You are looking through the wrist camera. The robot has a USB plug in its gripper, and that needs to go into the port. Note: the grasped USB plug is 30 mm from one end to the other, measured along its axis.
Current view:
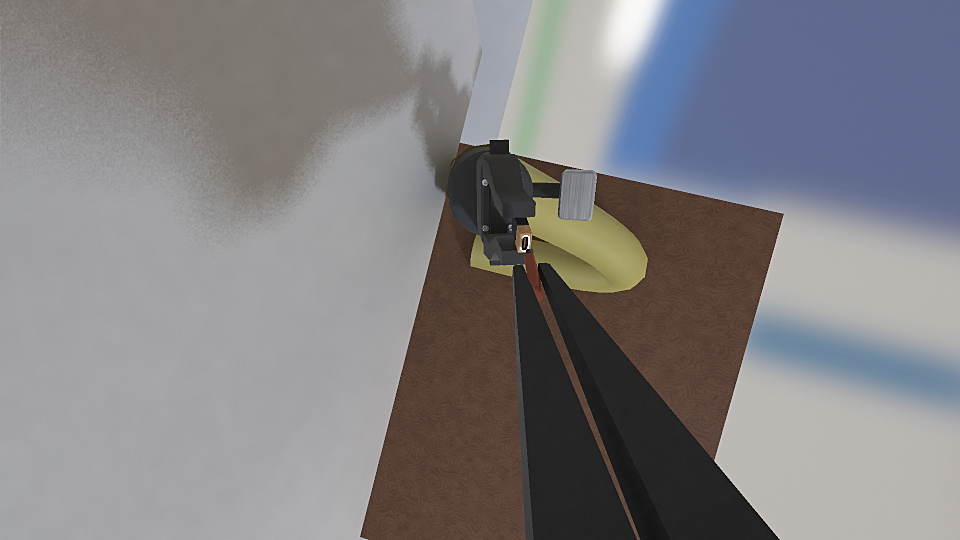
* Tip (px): x=529, y=254
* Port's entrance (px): x=525, y=243
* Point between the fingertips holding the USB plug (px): x=529, y=267
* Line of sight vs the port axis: 38 degrees
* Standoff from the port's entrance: 6.9 mm
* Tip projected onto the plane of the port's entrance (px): x=526, y=246
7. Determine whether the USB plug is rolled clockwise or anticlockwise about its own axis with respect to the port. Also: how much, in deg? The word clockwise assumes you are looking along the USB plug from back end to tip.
19 degrees anticlockwise
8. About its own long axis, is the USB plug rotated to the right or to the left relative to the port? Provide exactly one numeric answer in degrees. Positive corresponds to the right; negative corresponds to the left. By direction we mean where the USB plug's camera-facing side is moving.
-19
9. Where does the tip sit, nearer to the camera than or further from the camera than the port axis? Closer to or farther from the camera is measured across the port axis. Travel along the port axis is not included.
Further
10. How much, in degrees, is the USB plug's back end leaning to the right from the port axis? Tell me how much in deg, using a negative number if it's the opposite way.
-4
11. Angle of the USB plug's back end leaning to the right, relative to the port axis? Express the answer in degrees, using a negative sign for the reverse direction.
-4
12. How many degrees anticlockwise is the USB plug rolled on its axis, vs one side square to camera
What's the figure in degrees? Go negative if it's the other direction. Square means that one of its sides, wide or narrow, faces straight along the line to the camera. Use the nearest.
4
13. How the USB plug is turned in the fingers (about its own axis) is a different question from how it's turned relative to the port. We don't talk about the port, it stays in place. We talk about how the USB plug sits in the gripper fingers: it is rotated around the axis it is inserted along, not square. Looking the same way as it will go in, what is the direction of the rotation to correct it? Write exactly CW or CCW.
CW
